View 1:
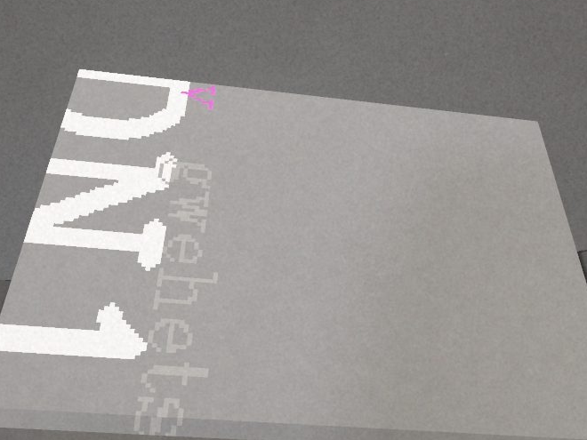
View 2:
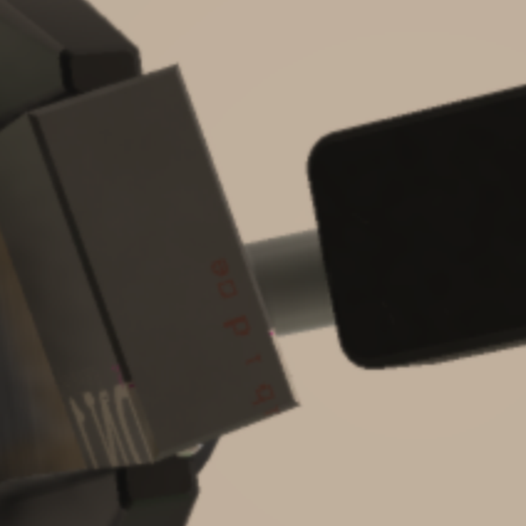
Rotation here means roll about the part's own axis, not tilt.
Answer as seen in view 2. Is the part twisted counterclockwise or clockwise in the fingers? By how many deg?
Counterclockwise, 13°
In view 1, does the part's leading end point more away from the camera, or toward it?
Away
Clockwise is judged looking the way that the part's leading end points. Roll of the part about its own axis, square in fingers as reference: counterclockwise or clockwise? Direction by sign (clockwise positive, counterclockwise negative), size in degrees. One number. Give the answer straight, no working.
13
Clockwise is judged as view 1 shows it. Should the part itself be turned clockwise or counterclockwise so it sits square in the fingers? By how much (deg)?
Counterclockwise, 13°
